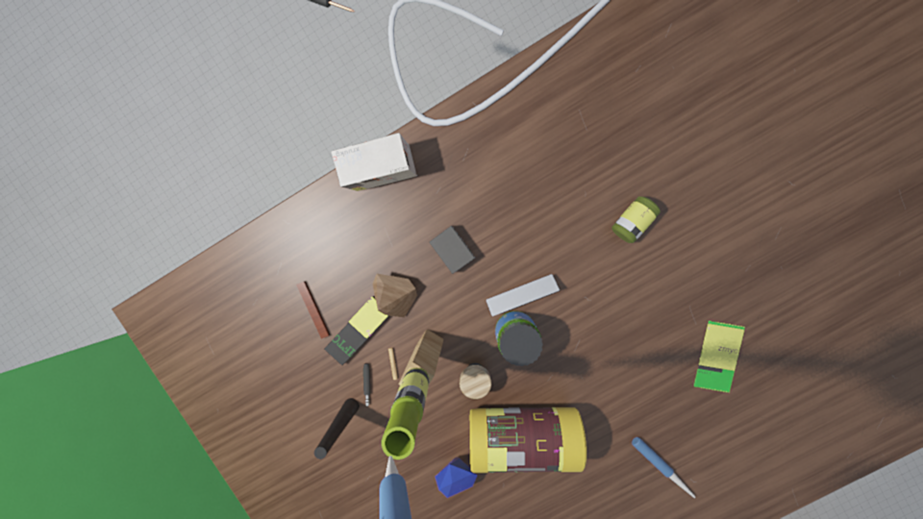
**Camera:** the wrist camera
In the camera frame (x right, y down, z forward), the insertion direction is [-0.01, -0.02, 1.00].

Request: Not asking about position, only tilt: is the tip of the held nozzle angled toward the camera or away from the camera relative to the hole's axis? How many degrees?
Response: away, 13°
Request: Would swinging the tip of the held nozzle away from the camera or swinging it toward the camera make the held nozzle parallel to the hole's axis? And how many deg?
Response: toward, 13°
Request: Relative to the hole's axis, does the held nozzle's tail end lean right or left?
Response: right
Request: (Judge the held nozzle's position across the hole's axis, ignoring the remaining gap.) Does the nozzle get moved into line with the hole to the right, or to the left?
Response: right
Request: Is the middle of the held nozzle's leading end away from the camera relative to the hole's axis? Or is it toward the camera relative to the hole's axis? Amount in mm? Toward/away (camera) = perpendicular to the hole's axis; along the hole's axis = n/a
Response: toward, 3.9 mm
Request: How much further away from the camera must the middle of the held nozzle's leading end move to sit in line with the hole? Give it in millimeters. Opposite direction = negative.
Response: 3.9
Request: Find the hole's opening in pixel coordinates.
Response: (397, 443)
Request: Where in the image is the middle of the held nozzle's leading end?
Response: (390, 457)
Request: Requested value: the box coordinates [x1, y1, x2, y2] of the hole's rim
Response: [384, 430, 411, 456]
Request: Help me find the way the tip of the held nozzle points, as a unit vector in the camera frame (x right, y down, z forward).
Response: [-0.18, 0.15, 0.97]
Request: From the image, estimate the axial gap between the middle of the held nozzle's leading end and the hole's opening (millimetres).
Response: 25.5 mm
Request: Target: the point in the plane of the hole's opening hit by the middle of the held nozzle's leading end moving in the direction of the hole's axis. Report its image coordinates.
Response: (397, 436)
